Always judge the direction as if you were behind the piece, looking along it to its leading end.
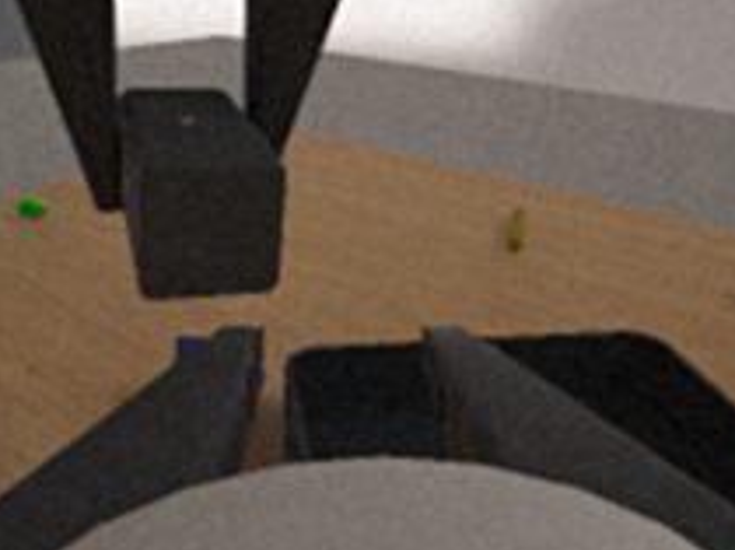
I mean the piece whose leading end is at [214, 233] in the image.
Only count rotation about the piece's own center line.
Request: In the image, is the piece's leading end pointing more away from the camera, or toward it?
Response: Toward
